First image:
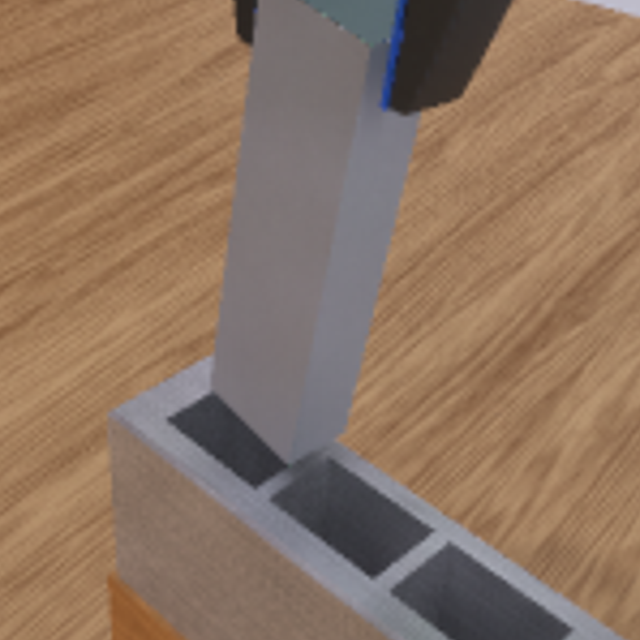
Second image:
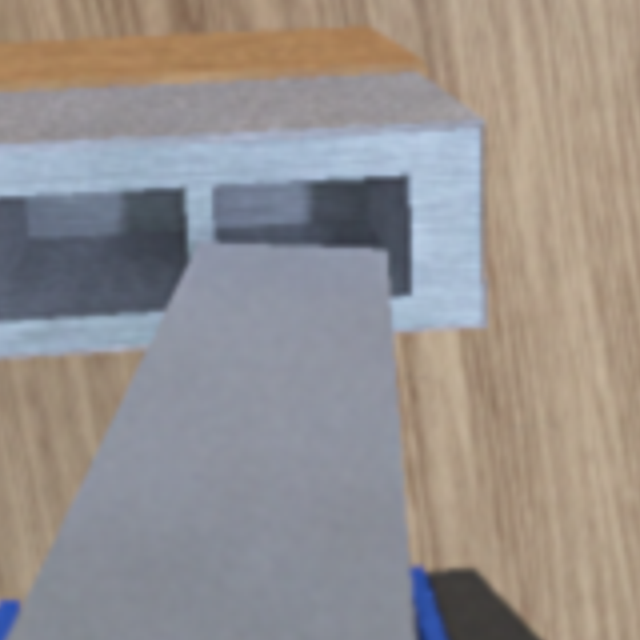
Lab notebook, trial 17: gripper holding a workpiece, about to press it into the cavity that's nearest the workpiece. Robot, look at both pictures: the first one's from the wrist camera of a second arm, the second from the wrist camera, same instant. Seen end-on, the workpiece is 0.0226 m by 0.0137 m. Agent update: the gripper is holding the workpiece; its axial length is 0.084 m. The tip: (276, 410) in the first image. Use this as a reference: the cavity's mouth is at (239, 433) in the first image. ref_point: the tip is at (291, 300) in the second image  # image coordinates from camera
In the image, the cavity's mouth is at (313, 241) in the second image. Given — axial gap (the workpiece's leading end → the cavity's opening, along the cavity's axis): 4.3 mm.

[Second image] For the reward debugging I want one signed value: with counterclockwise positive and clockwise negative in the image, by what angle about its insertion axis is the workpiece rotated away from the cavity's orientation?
-4°

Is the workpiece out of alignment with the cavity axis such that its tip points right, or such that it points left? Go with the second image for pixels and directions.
right

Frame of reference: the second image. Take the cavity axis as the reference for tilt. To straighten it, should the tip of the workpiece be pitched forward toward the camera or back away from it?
The tip should be pitched forward toward the camera.

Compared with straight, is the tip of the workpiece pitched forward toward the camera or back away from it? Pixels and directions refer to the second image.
The tip is pitched back away from the camera.

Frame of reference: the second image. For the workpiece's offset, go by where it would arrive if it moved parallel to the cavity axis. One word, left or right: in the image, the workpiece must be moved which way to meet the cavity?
right

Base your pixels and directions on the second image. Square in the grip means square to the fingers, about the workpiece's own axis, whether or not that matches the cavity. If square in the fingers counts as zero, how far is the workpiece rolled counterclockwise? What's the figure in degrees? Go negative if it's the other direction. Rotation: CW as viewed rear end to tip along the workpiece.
-4

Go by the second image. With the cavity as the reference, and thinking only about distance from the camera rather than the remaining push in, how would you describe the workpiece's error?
Further from the camera than the target

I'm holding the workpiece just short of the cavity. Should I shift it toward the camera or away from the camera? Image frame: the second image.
I should shift it toward the camera.
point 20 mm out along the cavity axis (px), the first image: (241, 348)
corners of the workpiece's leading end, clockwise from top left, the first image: (209, 387), (265, 359), (344, 433), (288, 466)
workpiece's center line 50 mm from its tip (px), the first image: (315, 193)
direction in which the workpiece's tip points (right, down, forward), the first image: [-0.10, 0.75, 0.65]
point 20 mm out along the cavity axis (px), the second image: (333, 290)
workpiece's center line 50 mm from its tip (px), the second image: (257, 490)
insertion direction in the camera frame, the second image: [-0.09, -0.17, 0.98]
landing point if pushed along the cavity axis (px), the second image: (288, 289)
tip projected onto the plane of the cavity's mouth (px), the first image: (275, 428)

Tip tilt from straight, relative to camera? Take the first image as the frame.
6° away from the camera.

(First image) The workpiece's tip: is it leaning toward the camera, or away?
away

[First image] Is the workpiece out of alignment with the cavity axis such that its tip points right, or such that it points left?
left

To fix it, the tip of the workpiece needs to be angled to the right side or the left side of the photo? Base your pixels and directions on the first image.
It needs to be angled to the right side.
